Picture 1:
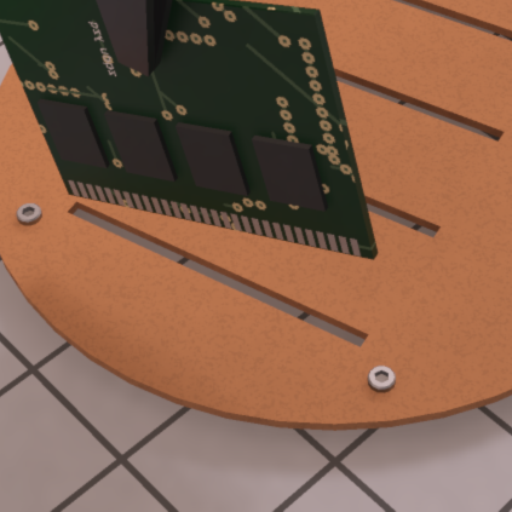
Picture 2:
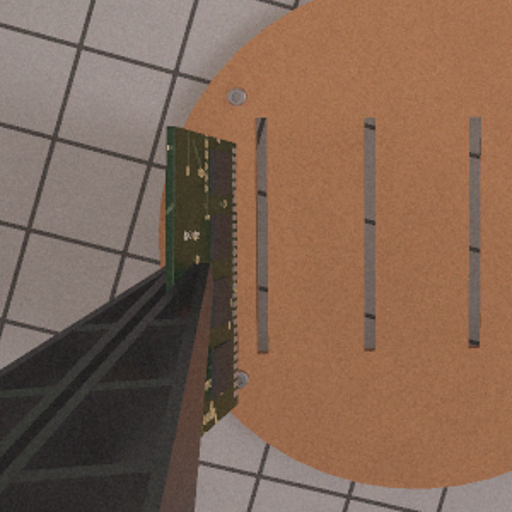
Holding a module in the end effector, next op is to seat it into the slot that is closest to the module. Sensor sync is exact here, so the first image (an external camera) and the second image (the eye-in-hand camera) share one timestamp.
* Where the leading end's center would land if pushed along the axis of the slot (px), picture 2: [252, 250]
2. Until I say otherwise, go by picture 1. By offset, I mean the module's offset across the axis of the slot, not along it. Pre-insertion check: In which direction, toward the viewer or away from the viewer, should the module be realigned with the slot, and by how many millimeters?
Away from the viewer, 4 mm
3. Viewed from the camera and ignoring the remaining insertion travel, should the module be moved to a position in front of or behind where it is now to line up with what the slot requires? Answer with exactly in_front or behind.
behind
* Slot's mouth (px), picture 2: [261, 236]
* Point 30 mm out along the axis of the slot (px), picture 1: [197, 154]
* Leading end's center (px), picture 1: [213, 222]
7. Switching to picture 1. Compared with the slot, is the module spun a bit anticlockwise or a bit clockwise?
anticlockwise
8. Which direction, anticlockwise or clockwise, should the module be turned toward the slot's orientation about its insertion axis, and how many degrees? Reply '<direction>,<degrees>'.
clockwise,3.3
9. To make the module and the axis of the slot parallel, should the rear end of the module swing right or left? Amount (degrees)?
Right, 9.6 deg
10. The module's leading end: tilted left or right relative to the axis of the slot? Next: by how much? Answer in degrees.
Right, 9.6 deg
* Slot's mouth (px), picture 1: [211, 270]
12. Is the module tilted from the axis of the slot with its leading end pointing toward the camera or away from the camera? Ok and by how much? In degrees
Toward, 8.6 deg
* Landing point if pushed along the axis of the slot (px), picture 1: [220, 287]
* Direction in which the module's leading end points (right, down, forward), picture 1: [0.23, 0.74, 0.63]
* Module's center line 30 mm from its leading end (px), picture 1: [164, 80]
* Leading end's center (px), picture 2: [233, 270]
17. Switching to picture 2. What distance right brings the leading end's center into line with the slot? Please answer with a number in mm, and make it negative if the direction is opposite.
+2
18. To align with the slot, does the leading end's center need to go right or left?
Right
